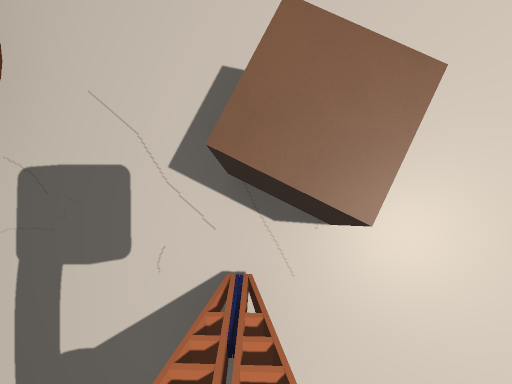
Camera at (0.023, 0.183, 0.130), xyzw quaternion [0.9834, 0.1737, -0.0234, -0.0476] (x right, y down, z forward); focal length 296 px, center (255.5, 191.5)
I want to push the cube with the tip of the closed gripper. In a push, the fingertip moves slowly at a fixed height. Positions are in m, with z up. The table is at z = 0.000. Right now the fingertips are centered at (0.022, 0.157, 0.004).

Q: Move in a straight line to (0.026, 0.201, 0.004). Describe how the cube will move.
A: It slides along with almost no turn.

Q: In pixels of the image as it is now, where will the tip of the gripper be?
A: (286, 184)

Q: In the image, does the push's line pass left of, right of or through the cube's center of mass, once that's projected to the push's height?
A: Through it
